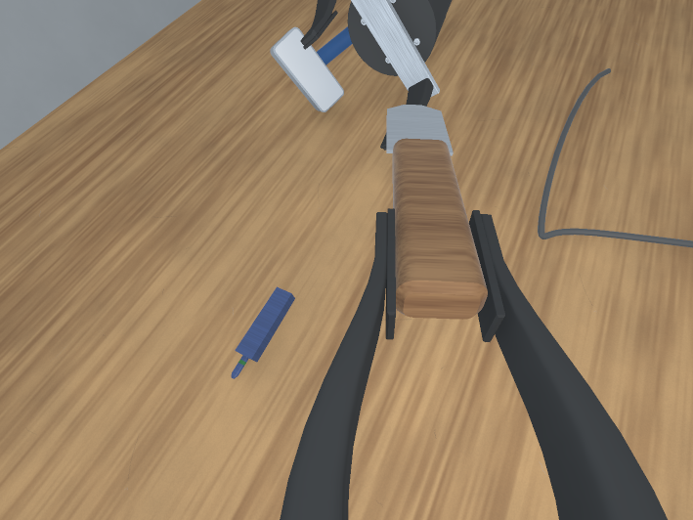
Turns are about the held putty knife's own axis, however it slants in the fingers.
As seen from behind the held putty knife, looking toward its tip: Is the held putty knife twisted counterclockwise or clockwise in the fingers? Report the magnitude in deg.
clockwise, 1 degree
